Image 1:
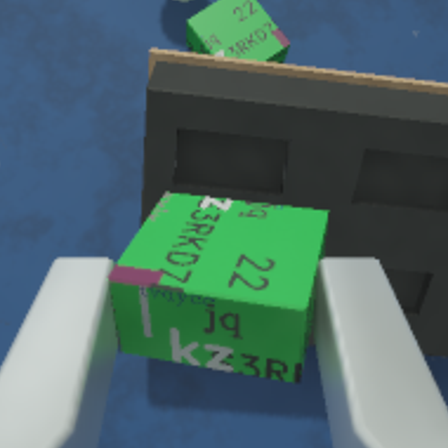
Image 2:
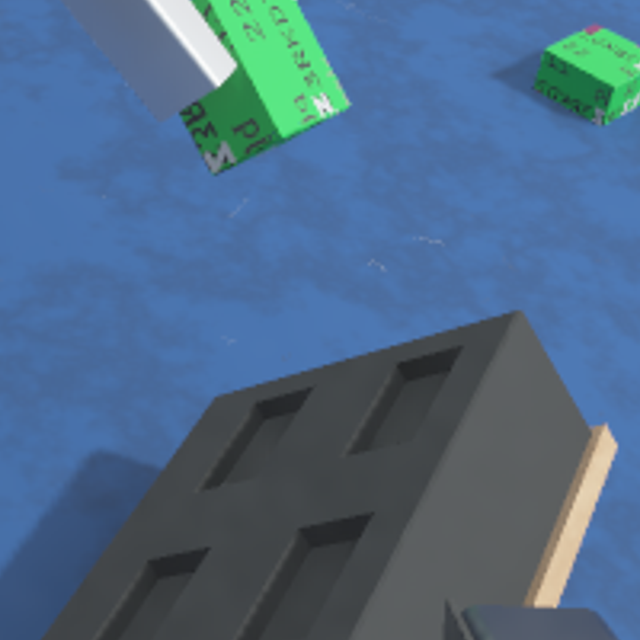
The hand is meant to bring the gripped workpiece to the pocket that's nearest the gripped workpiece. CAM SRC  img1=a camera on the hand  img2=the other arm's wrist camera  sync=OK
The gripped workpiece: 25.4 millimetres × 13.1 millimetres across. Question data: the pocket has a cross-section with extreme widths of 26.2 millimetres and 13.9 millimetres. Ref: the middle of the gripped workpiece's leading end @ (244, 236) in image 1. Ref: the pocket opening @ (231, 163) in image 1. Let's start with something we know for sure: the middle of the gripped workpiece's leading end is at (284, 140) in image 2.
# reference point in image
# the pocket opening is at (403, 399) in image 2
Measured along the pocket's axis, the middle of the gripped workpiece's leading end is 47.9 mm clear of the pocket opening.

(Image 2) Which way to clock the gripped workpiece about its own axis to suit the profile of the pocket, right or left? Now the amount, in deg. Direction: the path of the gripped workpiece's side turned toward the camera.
7° left
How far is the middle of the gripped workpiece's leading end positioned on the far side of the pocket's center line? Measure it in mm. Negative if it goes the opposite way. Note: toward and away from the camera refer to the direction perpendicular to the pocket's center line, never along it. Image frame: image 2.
-3.8
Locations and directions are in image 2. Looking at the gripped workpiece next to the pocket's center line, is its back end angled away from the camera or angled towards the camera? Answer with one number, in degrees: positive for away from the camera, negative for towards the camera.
15
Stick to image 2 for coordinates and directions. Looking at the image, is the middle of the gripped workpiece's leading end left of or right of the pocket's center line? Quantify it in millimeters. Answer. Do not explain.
4.9 mm right
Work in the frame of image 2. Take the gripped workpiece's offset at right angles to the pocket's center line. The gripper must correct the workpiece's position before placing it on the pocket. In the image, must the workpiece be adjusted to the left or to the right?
To the left
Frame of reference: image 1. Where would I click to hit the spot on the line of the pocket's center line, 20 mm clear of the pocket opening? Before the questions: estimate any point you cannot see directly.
(233, 199)
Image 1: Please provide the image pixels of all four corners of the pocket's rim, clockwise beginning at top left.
(177, 128), (291, 140), (281, 196), (173, 185)
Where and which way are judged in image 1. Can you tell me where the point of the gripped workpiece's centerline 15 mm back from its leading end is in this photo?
(221, 292)
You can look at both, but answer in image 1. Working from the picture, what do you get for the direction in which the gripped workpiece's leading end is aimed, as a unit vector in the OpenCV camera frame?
[0.25, -0.59, 0.77]
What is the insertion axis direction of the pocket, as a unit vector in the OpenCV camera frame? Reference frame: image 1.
[-0.01, -0.54, 0.84]
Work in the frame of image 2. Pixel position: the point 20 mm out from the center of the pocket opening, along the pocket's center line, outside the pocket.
(342, 299)
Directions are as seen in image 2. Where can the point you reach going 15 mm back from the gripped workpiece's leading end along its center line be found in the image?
(237, 52)
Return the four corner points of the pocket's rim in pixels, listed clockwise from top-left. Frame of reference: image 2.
(395, 363), (464, 344), (412, 440), (339, 457)
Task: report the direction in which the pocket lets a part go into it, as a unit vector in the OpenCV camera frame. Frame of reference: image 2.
[0.51, 0.82, 0.26]
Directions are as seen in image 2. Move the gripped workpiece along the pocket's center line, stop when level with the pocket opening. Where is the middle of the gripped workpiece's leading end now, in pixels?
(435, 392)
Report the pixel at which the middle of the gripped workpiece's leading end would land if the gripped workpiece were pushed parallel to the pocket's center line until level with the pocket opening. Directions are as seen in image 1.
(236, 137)
